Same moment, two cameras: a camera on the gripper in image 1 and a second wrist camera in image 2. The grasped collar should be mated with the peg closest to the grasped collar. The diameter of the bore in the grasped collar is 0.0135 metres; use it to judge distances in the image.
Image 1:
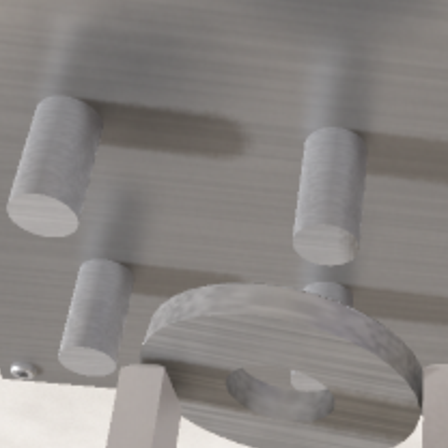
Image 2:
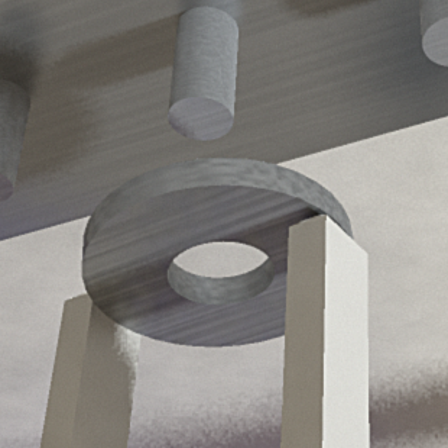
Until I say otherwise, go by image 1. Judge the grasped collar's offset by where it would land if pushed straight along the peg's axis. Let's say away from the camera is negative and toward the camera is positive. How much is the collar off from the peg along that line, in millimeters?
+2.3 mm
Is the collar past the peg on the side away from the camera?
No
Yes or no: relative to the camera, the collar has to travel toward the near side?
No
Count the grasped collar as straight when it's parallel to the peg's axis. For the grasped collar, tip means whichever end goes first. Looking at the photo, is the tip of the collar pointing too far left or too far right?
It's pointing too far right.
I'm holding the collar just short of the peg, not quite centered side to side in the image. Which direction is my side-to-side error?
Leftward.
